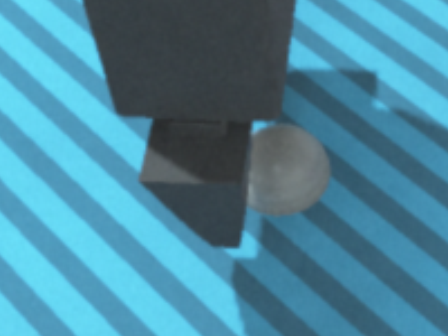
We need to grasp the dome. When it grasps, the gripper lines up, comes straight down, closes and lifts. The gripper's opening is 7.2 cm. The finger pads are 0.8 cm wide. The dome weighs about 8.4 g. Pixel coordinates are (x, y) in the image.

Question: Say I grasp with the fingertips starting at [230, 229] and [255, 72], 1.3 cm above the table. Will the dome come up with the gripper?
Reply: No.
